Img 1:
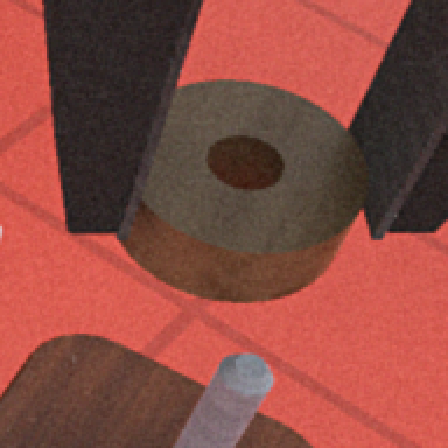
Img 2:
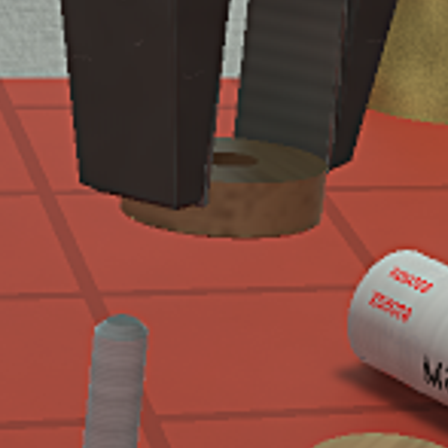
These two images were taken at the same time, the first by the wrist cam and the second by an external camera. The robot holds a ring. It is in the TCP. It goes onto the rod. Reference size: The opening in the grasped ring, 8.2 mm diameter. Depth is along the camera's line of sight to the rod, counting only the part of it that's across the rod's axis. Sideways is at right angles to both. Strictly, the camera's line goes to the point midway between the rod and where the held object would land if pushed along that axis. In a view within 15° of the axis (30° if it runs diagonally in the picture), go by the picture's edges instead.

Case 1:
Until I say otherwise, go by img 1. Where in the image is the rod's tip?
(251, 365)
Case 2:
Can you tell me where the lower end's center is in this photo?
(223, 216)
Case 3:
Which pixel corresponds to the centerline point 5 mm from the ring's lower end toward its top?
(238, 179)
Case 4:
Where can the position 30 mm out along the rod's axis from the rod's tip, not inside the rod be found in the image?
(385, 138)
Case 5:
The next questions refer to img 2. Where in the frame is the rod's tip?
(122, 320)
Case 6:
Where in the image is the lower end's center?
(221, 213)
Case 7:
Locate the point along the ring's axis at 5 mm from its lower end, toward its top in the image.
(225, 174)
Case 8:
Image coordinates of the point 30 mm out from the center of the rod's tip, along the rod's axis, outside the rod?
(145, 92)
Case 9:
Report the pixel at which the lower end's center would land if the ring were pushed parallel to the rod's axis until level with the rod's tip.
(210, 318)
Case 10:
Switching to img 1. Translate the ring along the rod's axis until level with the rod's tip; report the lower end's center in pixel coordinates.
(176, 314)
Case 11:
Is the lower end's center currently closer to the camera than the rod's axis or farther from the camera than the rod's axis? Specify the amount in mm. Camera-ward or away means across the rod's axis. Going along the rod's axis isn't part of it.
2.8 mm farther
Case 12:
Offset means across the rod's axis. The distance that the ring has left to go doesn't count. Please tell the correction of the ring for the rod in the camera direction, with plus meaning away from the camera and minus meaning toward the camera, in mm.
-2.8 mm
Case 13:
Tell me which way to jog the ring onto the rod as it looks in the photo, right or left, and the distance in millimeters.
Right, 10.9 millimeters
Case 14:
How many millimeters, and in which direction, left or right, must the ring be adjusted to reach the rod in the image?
10.9 mm, right
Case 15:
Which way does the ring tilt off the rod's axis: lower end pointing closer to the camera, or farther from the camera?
Farther
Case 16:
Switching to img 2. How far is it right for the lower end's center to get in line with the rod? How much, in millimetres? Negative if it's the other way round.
-11.0
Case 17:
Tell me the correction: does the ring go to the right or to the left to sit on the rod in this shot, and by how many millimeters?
To the left, 11.0 millimeters
